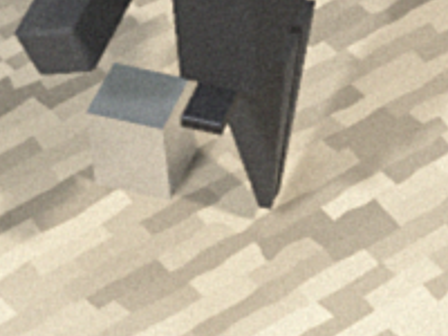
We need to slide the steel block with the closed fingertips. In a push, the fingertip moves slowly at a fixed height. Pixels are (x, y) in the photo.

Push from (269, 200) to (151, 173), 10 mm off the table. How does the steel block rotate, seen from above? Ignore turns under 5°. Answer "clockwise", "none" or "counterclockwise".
clockwise

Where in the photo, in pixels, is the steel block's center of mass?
(142, 131)

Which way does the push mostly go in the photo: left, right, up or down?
left
